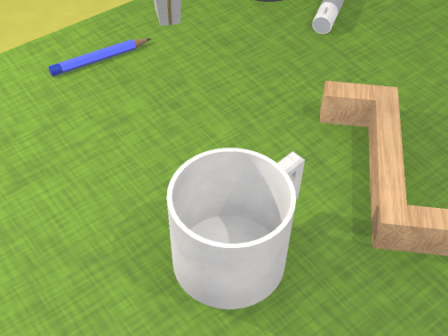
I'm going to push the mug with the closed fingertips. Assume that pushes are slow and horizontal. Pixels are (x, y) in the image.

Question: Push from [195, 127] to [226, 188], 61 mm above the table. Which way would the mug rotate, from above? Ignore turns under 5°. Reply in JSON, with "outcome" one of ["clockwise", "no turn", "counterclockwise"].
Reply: {"outcome": "no turn"}
